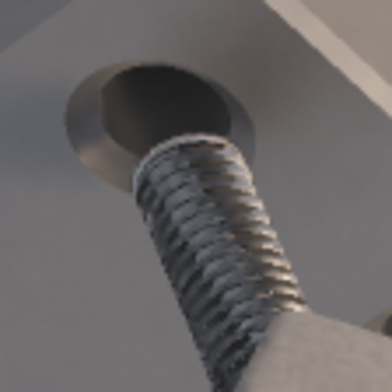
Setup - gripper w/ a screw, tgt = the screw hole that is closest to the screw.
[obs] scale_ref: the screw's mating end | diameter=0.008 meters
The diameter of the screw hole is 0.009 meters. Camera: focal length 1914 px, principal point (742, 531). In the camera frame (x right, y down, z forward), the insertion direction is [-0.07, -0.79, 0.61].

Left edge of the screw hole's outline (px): (94, 119)
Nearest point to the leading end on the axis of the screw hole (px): (157, 160)
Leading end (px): (186, 169)
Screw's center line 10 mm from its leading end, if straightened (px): (169, 272)
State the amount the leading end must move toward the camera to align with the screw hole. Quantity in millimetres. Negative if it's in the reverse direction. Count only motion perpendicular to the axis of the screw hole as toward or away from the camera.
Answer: 0
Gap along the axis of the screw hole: 3 mm
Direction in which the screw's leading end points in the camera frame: [-0.43, -0.83, 0.37]
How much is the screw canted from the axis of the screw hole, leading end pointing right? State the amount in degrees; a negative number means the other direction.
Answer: -25
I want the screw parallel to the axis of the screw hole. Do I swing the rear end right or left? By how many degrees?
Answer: 25° left
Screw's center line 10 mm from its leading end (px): (233, 282)
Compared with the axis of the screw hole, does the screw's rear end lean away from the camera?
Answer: Yes
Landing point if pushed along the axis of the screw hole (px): (190, 143)
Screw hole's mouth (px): (161, 134)
